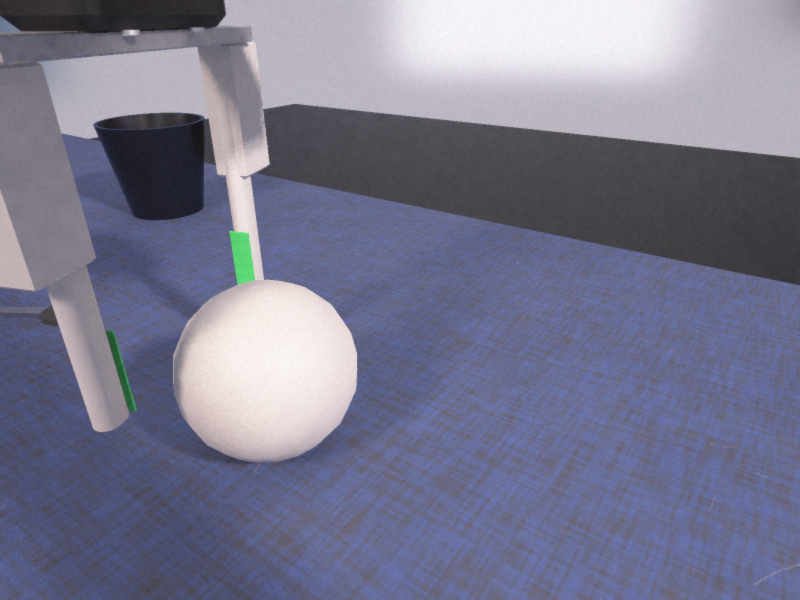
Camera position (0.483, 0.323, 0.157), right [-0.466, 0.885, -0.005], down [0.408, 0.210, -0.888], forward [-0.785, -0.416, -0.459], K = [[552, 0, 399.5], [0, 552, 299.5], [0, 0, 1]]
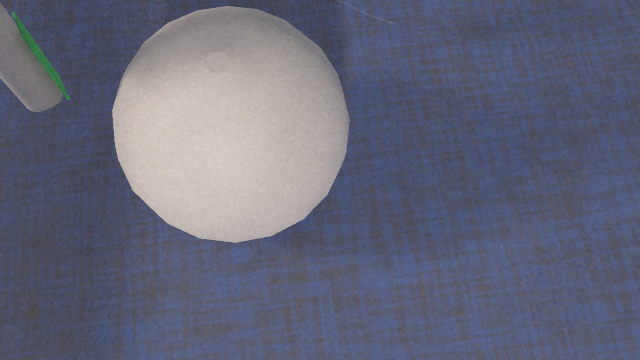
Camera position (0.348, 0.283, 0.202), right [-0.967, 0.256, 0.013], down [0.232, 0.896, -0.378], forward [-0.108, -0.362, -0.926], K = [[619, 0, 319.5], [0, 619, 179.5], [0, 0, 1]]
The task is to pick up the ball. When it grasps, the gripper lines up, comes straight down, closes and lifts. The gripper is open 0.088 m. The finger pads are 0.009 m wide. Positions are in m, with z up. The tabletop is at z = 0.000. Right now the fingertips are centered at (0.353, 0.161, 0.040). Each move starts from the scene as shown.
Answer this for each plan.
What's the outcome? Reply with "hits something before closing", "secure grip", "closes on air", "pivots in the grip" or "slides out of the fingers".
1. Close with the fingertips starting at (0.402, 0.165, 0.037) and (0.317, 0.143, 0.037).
closes on air
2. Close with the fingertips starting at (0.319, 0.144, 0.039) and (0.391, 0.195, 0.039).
slides out of the fingers
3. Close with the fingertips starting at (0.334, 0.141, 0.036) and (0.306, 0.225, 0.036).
slides out of the fingers
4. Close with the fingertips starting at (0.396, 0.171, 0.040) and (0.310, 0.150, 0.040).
slides out of the fingers
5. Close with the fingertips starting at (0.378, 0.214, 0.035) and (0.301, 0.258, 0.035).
hits something before closing
